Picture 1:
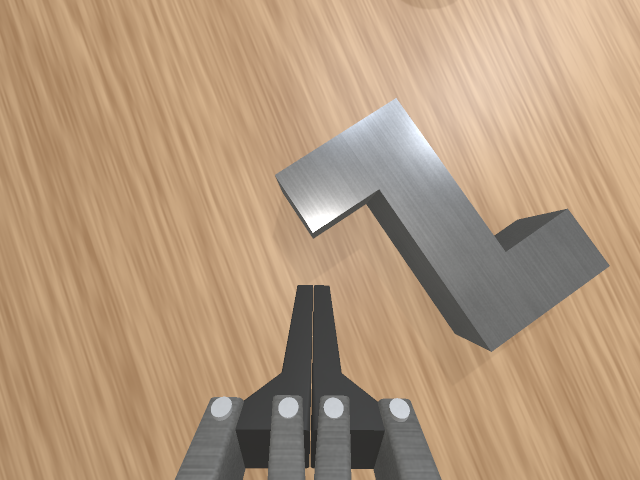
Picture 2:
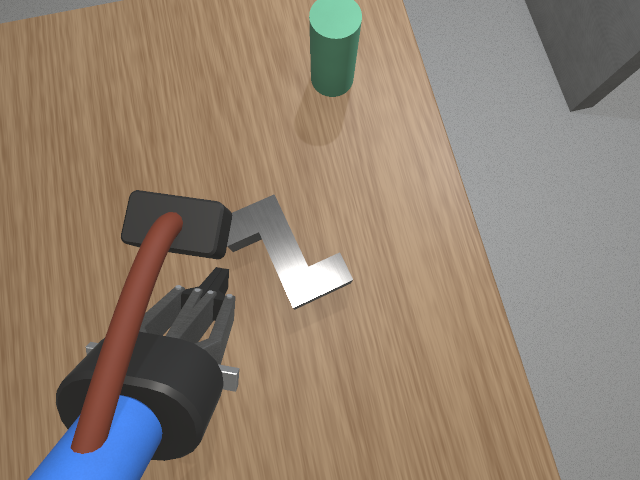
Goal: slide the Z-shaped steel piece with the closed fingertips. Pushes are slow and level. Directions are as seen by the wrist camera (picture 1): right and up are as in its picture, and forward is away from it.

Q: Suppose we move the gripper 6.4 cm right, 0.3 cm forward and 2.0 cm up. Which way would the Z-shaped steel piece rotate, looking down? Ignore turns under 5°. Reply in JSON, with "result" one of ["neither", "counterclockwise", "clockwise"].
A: {"result": "counterclockwise"}
